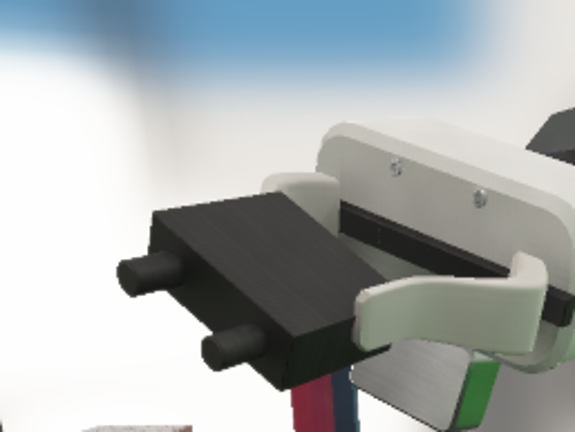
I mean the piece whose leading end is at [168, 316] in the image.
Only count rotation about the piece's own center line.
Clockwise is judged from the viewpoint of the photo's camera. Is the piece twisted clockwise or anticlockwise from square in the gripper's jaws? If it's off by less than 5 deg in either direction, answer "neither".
clockwise
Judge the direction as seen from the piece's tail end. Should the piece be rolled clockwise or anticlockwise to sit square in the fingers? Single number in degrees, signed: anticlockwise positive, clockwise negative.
-16.5
